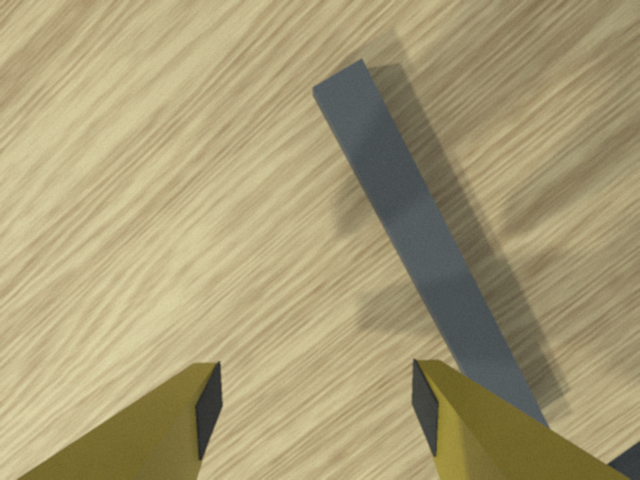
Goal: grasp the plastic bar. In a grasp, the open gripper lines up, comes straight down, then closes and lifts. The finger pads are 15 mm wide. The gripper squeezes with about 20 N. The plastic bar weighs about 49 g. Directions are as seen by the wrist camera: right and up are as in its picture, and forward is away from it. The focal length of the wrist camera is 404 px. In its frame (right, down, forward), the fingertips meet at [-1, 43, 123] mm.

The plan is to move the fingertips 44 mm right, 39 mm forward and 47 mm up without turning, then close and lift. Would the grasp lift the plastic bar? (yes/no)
yes

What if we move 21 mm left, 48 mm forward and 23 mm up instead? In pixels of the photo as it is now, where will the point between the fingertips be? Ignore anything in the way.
[268, 288]

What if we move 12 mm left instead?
[279, 382]

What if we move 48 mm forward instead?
[317, 342]

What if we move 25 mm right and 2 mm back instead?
[399, 384]

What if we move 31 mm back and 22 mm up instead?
[316, 333]

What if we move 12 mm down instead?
[317, 420]

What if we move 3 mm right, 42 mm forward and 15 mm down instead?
[324, 382]
